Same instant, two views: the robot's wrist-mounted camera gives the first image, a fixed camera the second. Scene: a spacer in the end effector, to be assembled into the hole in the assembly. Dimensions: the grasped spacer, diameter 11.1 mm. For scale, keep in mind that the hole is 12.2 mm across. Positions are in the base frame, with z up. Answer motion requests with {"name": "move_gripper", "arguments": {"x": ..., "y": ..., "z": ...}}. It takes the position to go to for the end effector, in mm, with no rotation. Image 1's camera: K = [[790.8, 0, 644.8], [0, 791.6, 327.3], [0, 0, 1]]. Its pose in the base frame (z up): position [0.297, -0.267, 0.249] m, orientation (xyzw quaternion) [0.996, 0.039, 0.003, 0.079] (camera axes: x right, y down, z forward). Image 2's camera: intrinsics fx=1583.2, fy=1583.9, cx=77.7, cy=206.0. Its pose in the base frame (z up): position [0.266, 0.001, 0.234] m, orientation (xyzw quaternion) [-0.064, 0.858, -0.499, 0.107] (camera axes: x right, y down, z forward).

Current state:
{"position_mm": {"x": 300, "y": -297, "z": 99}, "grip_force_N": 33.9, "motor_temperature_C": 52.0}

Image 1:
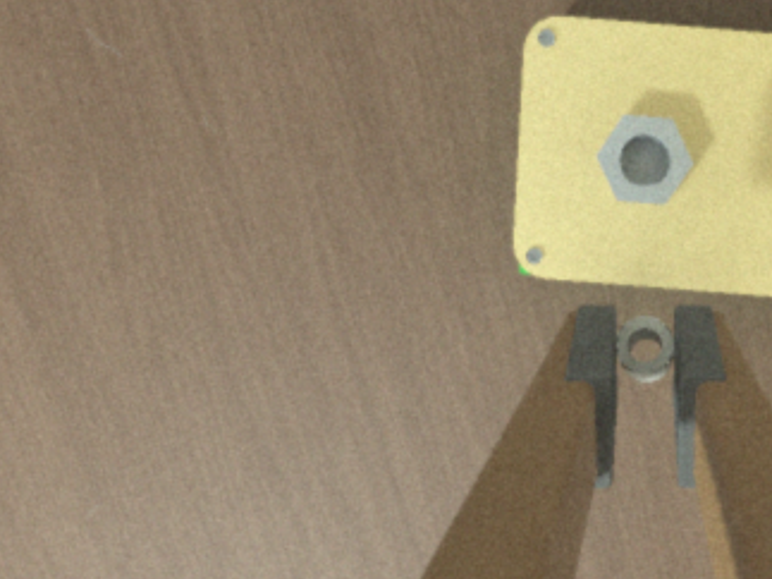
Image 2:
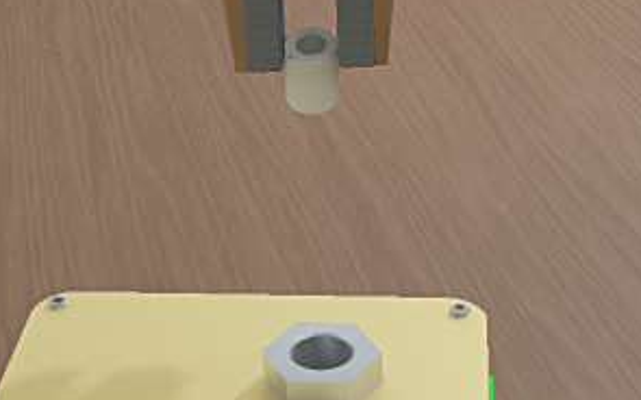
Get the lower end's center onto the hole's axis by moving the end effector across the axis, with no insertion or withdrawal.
{"name": "move_gripper", "arguments": {"x": 296, "y": -256, "z": 99}}
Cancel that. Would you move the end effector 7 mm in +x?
{"name": "move_gripper", "arguments": {"x": 307, "y": -297, "z": 99}}
